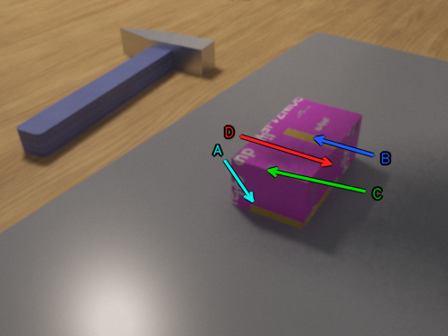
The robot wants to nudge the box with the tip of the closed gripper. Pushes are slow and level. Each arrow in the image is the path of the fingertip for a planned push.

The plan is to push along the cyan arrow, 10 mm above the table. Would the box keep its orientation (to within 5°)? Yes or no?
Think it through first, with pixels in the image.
The push goes from (225, 160) to (252, 200).
In the image, it goes mostly down.
The center of mass is at (299, 157). Projected to the push's height, it's at (298, 165).
The push's line passes left of the center of mass.
Pushing down, left of the center of mass, turns it counterclockwise.
Answer: No
